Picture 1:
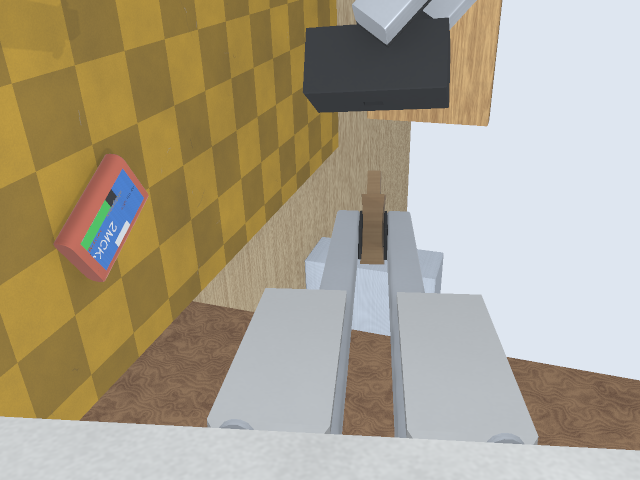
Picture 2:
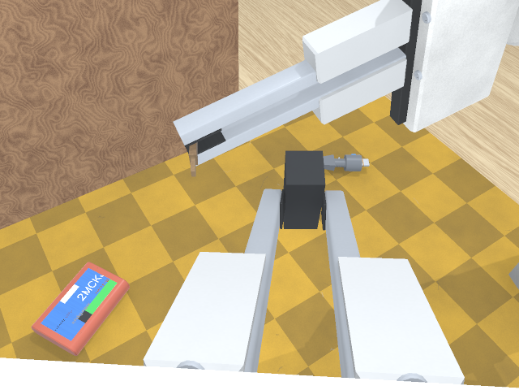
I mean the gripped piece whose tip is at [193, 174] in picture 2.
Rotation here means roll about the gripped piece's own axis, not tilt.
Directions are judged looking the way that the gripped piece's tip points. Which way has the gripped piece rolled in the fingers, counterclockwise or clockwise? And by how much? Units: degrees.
Counterclockwise, 10.9 degrees
